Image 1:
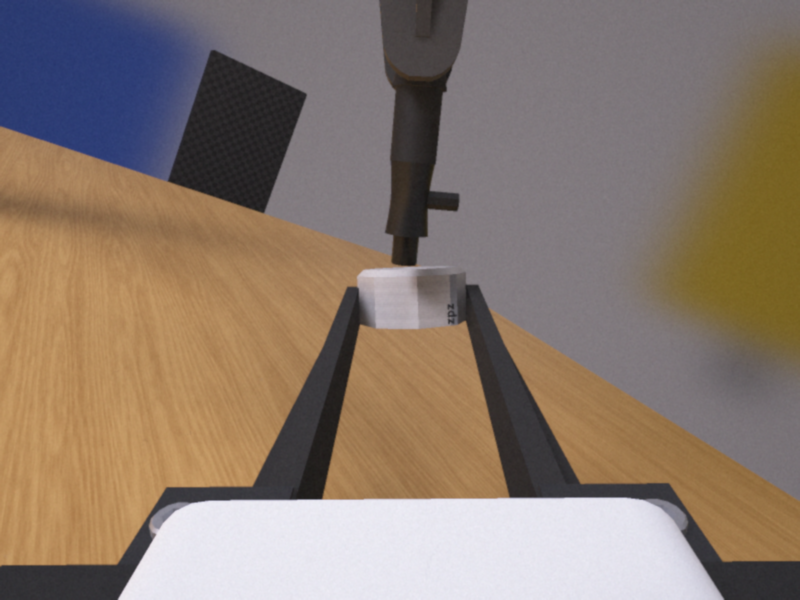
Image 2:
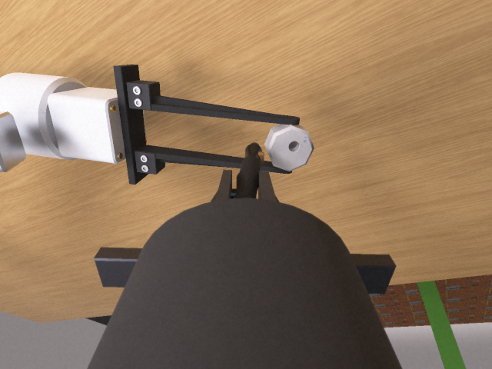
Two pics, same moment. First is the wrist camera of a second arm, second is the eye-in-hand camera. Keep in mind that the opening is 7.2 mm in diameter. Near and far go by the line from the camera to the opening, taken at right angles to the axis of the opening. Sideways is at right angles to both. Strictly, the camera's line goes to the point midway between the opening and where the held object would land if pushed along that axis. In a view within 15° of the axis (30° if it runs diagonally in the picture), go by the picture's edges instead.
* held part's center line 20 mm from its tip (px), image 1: (411, 183)

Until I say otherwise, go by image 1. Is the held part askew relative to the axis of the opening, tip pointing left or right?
left

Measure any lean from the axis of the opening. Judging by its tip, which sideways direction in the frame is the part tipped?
Left
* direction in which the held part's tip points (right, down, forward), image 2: [0.11, -0.53, 0.84]
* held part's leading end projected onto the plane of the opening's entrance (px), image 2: (254, 145)
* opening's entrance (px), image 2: (294, 146)
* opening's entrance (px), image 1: (403, 268)
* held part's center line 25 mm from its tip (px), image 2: (251, 164)
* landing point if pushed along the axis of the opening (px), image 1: (404, 270)
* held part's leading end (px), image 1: (403, 263)

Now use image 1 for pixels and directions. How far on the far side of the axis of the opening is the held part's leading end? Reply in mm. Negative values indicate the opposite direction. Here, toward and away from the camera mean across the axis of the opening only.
-26.4

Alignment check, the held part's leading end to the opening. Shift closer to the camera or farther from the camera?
farther
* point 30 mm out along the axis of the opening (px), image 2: (305, 163)
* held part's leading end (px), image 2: (254, 146)
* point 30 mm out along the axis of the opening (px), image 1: (399, 166)

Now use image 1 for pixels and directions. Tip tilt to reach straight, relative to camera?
8.7° toward the camera.
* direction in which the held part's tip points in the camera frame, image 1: [-0.09, 0.97, 0.22]

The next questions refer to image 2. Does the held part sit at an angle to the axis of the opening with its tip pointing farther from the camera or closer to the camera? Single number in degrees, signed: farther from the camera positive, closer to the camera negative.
-2.1

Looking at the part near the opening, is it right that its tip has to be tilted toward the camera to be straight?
No
